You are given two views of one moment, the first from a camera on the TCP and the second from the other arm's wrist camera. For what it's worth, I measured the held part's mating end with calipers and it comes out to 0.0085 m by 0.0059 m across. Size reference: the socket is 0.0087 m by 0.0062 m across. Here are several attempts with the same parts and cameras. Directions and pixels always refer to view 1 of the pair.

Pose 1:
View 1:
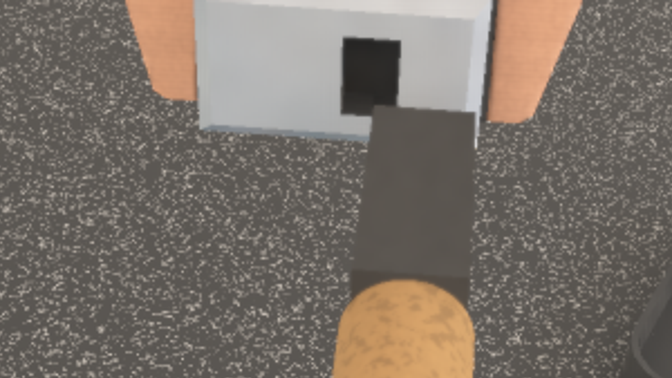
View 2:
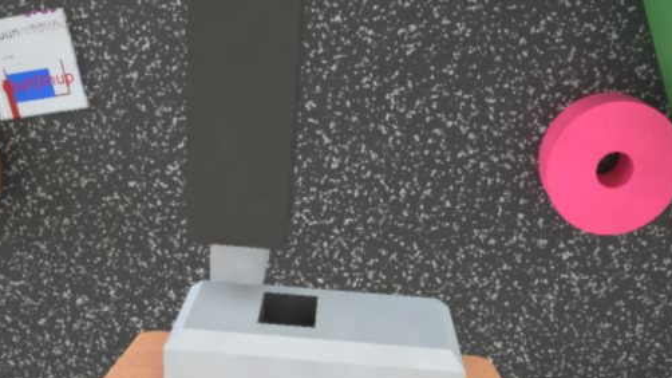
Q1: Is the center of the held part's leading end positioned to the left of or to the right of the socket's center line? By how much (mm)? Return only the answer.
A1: right, 6.4 mm

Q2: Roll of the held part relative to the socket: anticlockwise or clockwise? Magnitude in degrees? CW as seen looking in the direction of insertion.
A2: 0 deg

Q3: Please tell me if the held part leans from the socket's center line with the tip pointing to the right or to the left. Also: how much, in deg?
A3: 0 deg

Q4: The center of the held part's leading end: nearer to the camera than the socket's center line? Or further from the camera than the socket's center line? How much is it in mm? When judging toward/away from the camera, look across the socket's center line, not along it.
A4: further, 6.1 mm

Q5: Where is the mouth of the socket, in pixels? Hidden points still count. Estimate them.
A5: (370, 78)

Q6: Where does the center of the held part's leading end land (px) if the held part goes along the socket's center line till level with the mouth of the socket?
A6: (423, 137)

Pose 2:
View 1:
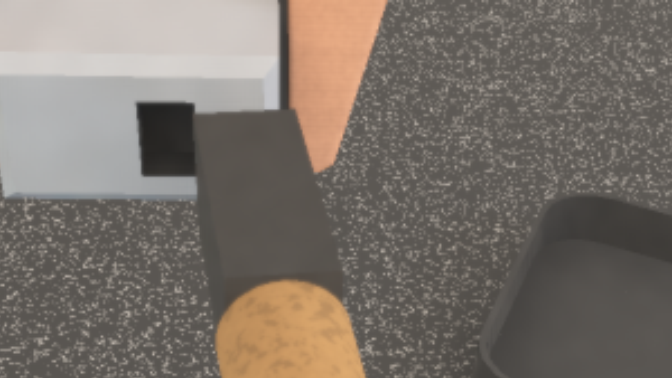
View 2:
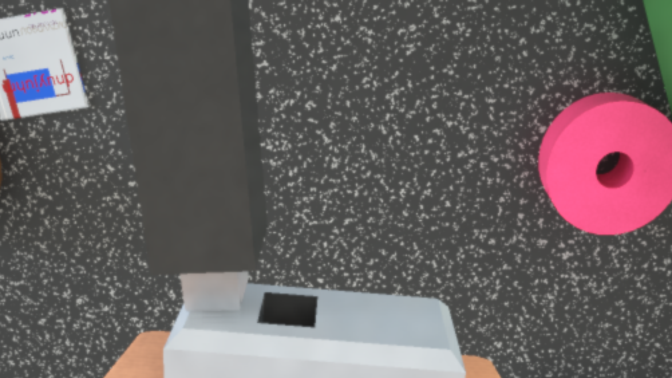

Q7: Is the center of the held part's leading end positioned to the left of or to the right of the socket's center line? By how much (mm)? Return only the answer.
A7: right, 7.9 mm

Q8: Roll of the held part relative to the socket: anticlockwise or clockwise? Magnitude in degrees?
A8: 0 deg

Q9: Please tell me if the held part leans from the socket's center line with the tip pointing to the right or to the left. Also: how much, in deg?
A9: left, 7 deg

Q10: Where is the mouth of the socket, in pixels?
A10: (167, 140)

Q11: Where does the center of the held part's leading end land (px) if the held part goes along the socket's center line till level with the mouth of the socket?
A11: (240, 144)

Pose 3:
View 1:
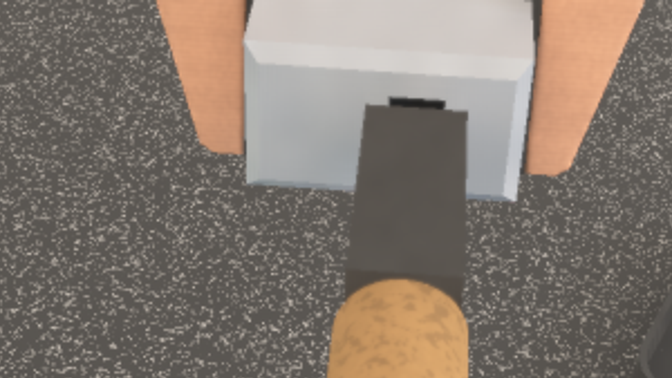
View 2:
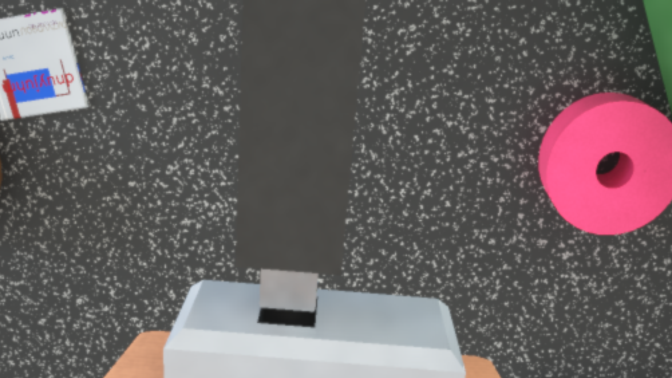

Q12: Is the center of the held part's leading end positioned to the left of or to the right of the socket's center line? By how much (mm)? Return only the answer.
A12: 0.0 mm

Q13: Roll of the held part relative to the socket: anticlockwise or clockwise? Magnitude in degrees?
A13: 0 deg

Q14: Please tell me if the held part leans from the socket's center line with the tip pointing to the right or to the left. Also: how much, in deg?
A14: 0 deg

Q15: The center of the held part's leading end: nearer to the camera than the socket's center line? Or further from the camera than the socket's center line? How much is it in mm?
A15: 0.0 mm

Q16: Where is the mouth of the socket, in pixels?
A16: (414, 136)

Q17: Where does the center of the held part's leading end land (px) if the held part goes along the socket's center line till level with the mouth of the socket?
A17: (414, 136)

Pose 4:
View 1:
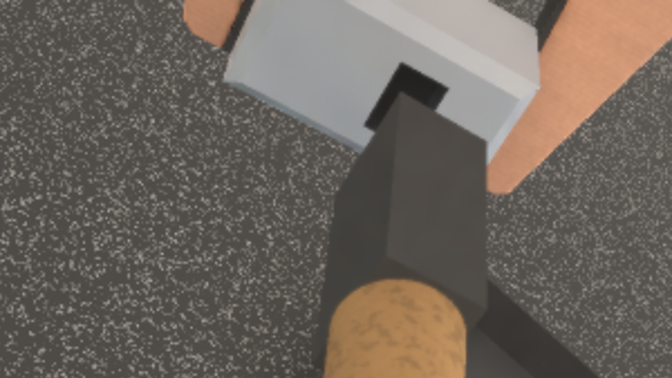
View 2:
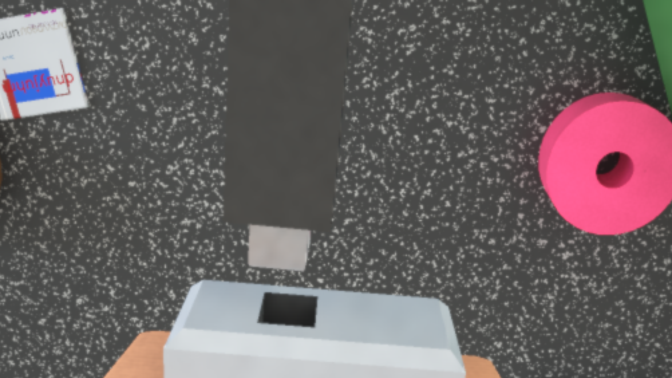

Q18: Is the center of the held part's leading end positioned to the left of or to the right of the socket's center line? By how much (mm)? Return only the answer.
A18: right, 0.9 mm

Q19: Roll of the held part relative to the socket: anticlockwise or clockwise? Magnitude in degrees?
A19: clockwise, 1 deg

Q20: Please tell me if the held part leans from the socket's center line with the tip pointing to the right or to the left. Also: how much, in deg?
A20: 0 deg

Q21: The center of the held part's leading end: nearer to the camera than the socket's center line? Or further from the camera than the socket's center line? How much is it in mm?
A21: further, 1.1 mm

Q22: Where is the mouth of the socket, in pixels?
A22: (405, 107)

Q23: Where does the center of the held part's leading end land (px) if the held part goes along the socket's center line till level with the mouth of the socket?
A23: (413, 116)

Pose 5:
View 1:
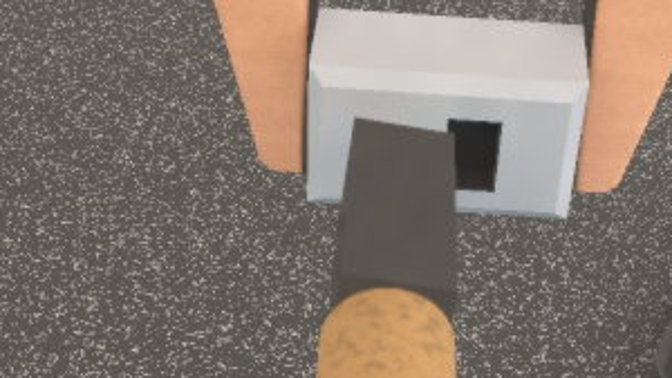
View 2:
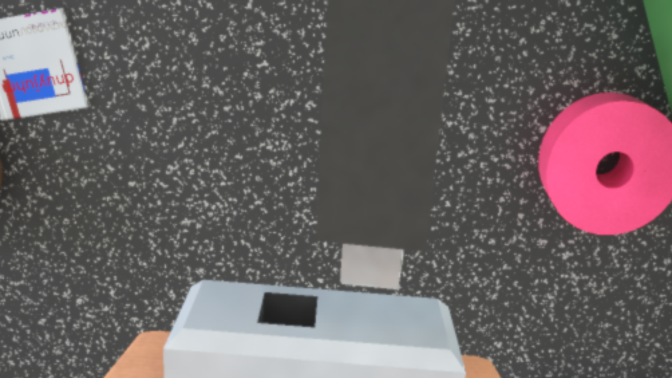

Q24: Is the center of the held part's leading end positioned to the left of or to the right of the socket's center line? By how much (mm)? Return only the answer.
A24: left, 8.6 mm

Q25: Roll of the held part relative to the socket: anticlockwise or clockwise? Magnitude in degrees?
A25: clockwise, 6 deg

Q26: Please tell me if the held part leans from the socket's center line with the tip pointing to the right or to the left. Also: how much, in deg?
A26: left, 1 deg

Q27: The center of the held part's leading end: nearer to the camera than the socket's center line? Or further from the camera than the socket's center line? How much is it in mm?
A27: nearer, 2.2 mm

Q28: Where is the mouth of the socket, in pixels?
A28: (471, 156)

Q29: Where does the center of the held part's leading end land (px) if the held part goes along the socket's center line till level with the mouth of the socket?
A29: (396, 134)
